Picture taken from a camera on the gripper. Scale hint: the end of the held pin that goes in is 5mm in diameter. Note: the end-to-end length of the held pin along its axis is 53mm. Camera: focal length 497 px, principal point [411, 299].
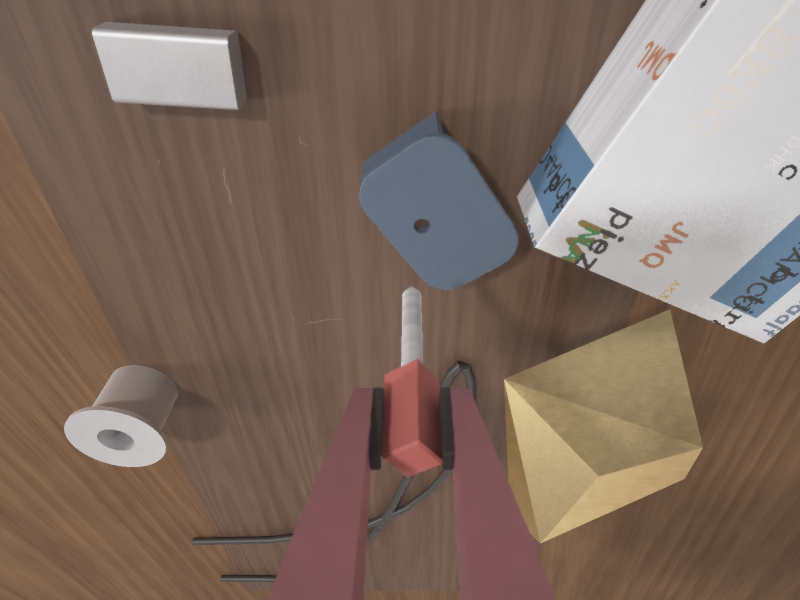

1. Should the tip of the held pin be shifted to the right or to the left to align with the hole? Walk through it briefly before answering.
Tip at [411, 288], hole at [422, 226]
Gap along the axis ≈ 33.3 mm
Pushed straight in, it lands at [411, 225]
Its miss has a component of 10.3 px to the left
Scale that way ≈ 3.08 px/mm
Offset = 10.3 / 3.08 = 3.3 mm
Final answer: right
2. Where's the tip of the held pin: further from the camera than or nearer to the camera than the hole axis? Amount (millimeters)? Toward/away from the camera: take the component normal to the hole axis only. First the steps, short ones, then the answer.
Tip at [411, 288], hole at [422, 226]
Gap along the axis ≈ 33.3 mm
Pushed straight in, it lands at [411, 225]
Its miss has a component of 0.4 px nearer to the camera
Scale that way ≈ 2.68 px/mm
Offset = 0.4 / 2.68 = 0.1 mm
Final answer: nearer, 0.1 mm
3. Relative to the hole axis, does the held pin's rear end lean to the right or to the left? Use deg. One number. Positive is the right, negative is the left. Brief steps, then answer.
Tip at [411, 288]
50 mm back along its center line: [412, 446]
If it were straight, that would be at [412, 446]
The difference has a component of 0.5 px to the right
At about 5.13 px/mm, that's 0.5 / 5.13 = 0.1 mm
Its rear end leans asin(0.1 / 50) = 0° that way
Final answer: 0
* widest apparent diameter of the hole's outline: 17 px
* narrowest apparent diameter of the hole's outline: 14 px
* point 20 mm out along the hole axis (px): [423, 261]
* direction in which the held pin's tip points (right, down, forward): [0.00, -0.63, 0.78]
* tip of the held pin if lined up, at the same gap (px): [424, 289]
